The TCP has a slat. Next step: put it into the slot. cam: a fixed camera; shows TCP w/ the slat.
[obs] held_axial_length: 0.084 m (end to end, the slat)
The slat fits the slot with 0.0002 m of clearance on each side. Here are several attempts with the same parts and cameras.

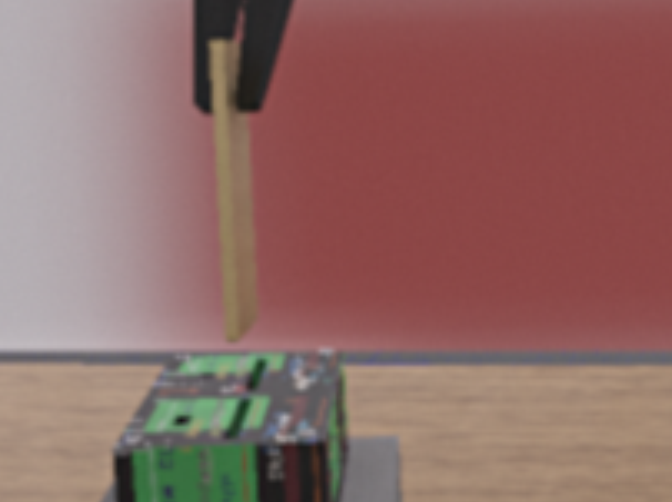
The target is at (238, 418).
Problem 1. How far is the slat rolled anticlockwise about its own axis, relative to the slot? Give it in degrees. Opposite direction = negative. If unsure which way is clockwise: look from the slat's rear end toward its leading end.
-1
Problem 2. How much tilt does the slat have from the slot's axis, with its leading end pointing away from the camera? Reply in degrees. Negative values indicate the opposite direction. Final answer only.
-4
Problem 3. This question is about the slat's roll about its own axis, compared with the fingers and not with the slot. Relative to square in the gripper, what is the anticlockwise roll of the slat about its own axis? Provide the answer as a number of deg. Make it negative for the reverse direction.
17
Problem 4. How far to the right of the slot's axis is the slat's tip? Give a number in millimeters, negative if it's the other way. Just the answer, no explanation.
2
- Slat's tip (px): (242, 330)
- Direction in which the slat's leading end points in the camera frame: [0.05, 1.00, 0.07]

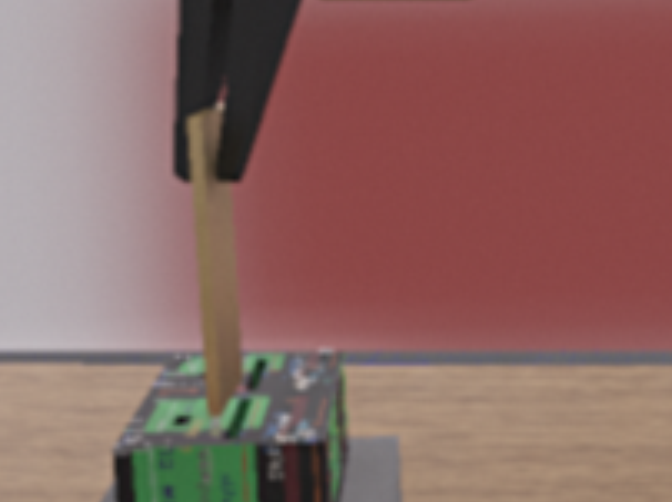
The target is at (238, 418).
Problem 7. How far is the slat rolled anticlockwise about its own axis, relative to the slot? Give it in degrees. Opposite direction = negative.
-2
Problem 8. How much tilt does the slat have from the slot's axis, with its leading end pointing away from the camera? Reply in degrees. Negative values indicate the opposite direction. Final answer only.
0
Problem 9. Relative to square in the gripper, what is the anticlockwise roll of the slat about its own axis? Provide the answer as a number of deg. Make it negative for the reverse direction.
22
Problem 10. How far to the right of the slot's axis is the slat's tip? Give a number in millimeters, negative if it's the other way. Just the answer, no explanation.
-3
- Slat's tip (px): (226, 398)
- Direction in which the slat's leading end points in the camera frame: [0.05, 0.99, 0.13]

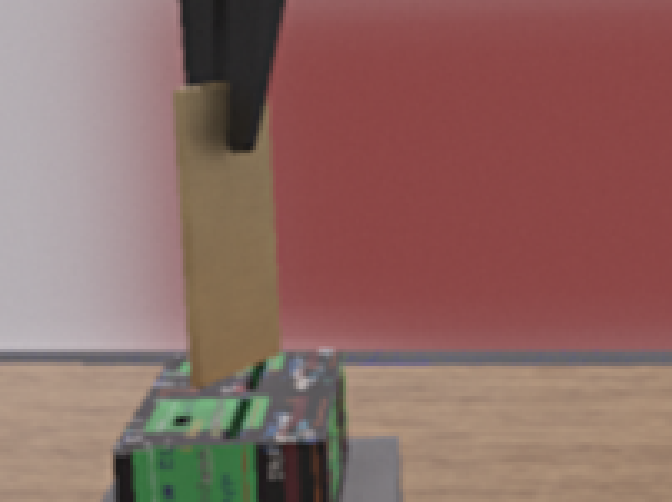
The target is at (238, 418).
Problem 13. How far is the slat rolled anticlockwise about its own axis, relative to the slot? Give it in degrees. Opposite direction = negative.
-24
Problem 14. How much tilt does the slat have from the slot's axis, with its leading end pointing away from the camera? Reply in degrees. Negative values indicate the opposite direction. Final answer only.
0
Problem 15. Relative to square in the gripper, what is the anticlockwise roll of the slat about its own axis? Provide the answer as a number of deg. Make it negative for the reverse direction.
-3
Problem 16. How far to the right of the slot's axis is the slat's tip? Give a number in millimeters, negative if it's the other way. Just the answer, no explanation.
0
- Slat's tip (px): (237, 370)
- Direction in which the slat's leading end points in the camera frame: [0.04, 0.99, 0.13]

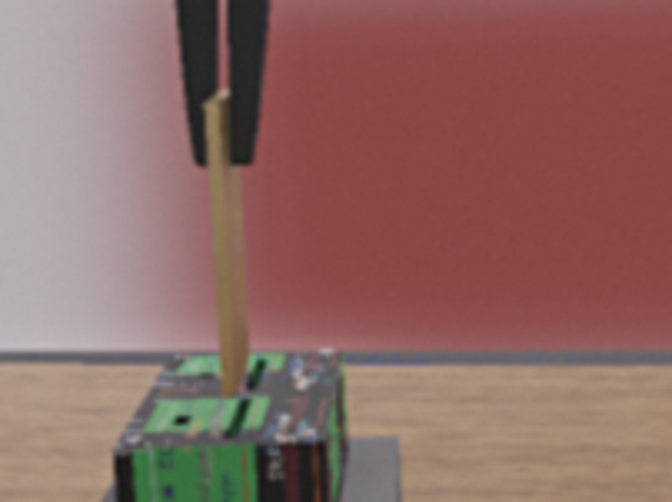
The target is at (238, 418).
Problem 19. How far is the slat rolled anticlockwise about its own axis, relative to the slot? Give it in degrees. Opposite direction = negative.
0
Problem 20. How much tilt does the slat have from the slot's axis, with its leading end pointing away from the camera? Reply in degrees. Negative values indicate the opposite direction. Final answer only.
0
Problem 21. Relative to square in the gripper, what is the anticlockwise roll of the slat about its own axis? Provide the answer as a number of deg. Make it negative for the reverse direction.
0
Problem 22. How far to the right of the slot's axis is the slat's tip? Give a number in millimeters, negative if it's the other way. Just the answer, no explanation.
0
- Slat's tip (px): (236, 378)
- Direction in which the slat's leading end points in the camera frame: [0.04, 0.99, 0.13]

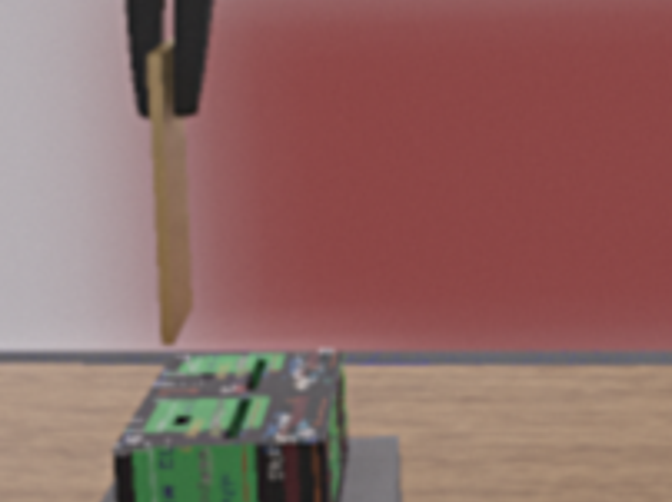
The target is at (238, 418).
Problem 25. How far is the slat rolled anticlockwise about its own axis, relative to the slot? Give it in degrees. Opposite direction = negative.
0
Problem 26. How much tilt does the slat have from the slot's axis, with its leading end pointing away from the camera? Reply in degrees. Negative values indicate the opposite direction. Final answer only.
3
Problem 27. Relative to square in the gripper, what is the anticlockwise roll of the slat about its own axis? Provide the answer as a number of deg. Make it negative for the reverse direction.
0
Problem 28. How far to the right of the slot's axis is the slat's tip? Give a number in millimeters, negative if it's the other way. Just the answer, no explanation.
-17
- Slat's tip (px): (177, 326)
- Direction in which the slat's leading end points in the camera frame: [0.02, 0.98, 0.18]
